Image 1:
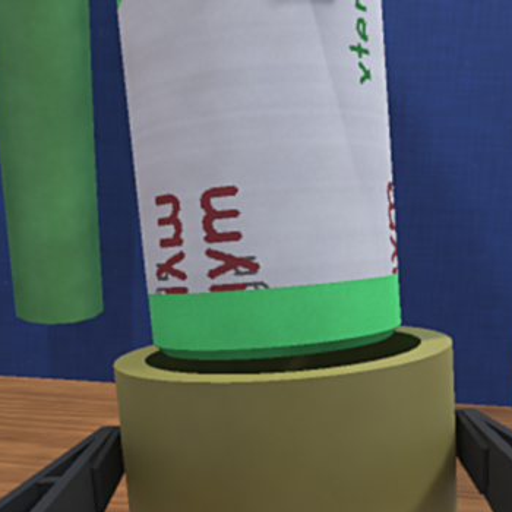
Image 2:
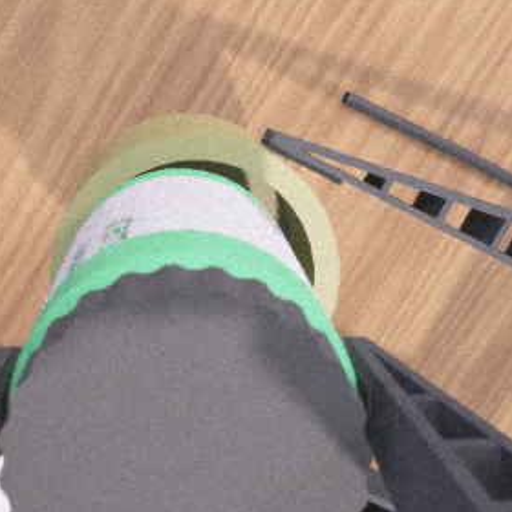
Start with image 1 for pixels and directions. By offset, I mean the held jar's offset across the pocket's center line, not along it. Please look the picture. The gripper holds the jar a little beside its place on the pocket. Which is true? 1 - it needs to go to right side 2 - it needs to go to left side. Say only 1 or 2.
1
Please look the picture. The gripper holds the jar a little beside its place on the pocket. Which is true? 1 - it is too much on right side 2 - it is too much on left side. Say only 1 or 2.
2
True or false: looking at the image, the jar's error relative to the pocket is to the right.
False
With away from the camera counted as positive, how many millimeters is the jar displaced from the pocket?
3.5 mm
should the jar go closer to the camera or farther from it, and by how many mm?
closer to the camera, 3.5 mm
